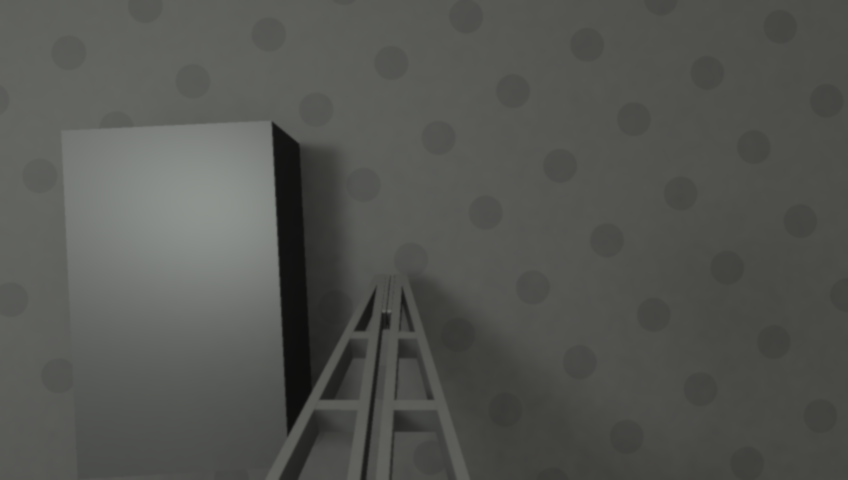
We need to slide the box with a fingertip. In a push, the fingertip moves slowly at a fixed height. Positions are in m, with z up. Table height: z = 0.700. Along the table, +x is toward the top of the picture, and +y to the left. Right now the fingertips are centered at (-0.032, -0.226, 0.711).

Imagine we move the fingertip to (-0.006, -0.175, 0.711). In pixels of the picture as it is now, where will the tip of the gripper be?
(249, 210)

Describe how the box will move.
It slides, and turns counterclockwise by about 20° (seen from above).
